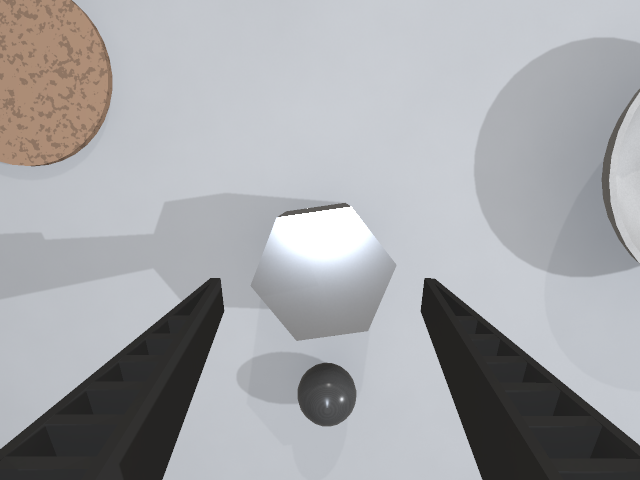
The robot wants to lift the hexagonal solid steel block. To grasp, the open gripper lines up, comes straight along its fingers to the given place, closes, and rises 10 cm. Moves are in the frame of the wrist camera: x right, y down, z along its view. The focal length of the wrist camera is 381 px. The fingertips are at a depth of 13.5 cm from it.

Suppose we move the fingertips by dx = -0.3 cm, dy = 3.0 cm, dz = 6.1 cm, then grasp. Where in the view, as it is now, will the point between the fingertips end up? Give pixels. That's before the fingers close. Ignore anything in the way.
(315, 335)

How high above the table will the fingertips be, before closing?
1.4 cm

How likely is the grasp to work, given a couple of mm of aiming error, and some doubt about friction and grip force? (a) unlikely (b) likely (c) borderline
a
